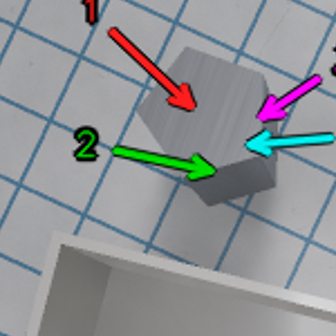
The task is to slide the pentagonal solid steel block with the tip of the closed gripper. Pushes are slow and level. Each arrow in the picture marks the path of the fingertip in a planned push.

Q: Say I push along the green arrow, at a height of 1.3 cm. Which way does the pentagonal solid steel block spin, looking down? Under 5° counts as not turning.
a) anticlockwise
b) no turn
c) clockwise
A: a
